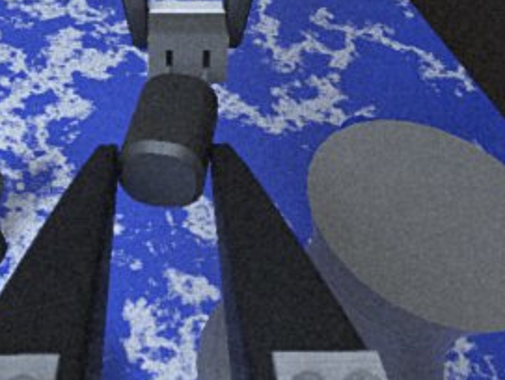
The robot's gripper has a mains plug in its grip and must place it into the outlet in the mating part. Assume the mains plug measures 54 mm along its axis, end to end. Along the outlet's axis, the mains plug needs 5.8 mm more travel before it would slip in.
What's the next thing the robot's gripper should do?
Tilt the mains plug's rear end 10° to the right and 2° toward the viewer, pivoting on its tip. Move the mains plug 0.5 mm to the right and 2.7 mm toward the viewer. Then push it straight in.

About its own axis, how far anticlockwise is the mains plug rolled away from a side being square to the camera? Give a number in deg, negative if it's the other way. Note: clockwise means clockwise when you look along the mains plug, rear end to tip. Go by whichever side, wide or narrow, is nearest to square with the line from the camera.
12

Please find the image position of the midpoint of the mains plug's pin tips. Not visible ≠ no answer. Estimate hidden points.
(187, 75)

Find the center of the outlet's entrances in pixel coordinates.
(188, 59)

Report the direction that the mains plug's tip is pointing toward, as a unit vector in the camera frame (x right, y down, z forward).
[0.17, -0.62, 0.77]

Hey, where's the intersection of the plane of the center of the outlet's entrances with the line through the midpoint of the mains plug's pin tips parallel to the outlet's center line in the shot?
(186, 66)

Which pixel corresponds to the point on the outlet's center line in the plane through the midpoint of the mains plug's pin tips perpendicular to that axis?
(188, 68)
